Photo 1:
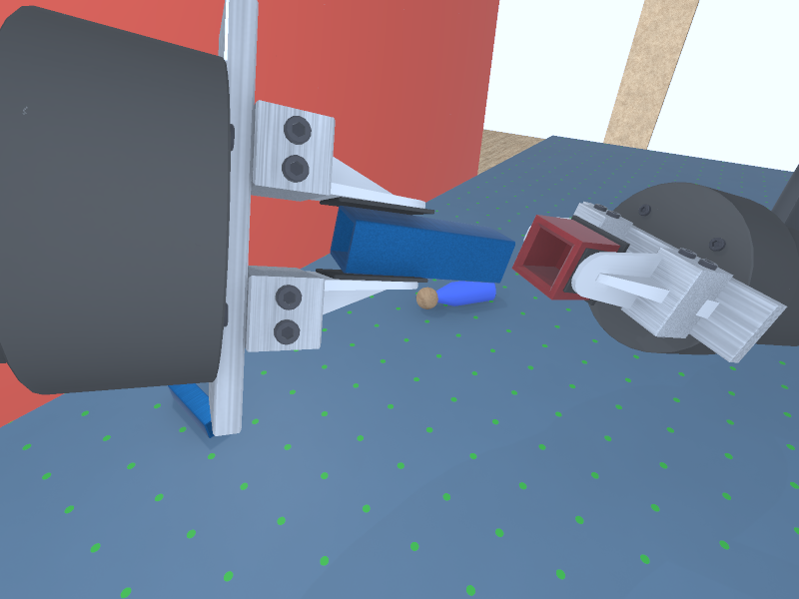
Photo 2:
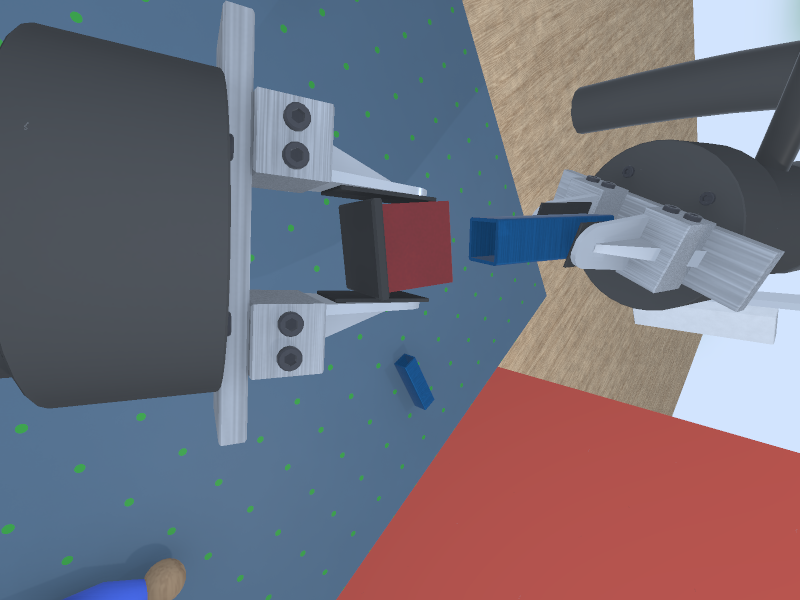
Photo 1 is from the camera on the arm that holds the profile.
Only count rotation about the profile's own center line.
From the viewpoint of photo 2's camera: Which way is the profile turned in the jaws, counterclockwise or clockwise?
counterclockwise

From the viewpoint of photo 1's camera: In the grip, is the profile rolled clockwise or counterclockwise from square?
clockwise
